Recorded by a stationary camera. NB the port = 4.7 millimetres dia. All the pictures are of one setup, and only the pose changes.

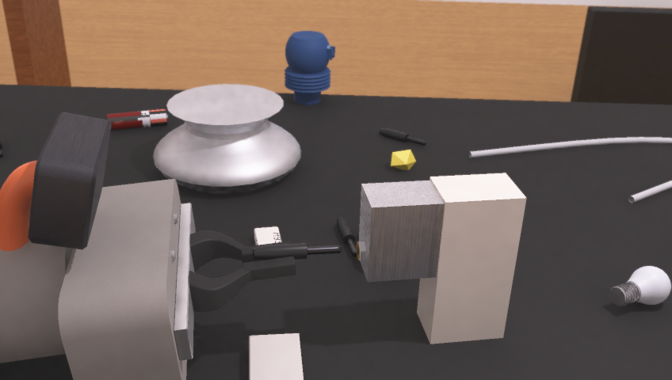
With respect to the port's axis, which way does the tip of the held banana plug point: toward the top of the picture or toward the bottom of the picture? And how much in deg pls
1° down
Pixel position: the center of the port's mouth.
(358,251)

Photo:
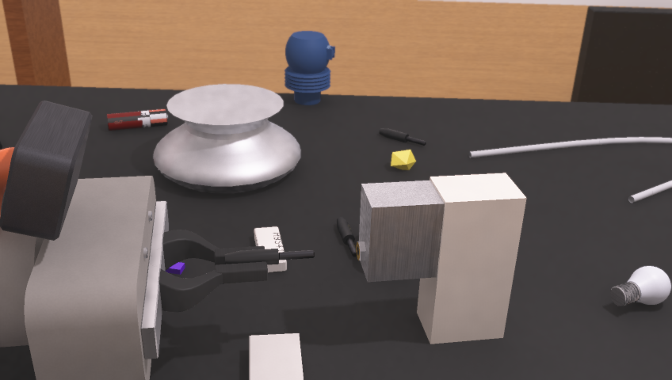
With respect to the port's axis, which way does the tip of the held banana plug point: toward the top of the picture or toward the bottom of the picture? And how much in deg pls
0°
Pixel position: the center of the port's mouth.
(358,251)

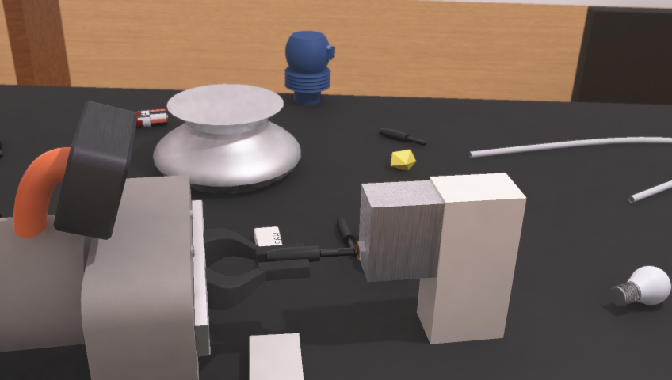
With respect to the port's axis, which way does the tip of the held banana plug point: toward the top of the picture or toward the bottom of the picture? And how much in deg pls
0°
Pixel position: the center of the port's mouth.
(358,251)

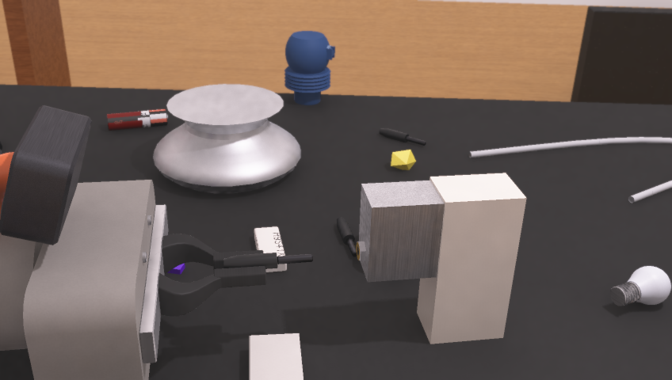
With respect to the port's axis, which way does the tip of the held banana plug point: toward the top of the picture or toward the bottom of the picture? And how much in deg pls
0°
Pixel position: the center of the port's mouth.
(358,251)

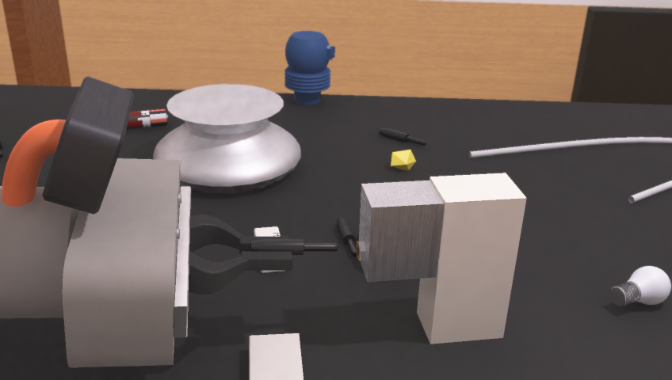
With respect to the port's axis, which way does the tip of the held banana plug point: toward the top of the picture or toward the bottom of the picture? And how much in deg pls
4° down
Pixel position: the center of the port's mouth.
(358,251)

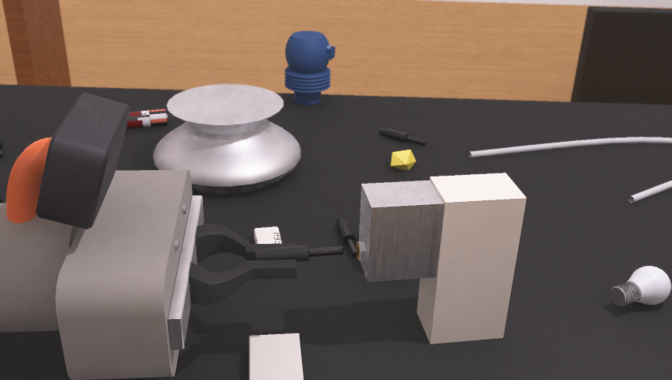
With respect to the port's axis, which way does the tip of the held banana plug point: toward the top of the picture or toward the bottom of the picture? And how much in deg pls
1° up
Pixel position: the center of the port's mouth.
(358,251)

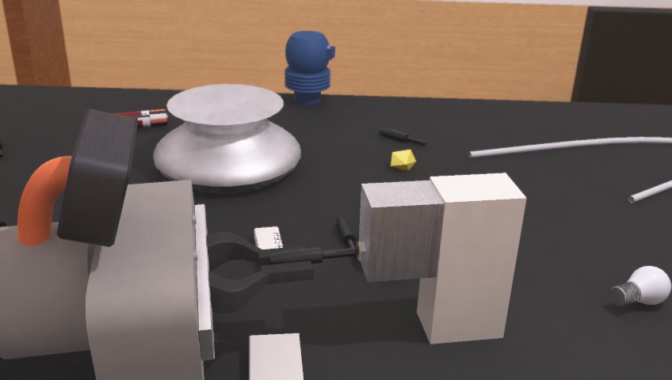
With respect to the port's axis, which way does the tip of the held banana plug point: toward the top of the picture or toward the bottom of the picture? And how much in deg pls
2° up
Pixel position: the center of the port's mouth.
(358,251)

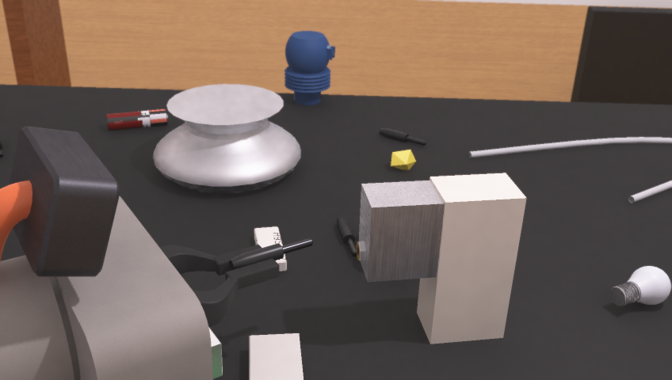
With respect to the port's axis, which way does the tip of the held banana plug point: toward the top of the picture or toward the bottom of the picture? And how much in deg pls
12° up
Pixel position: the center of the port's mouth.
(358,251)
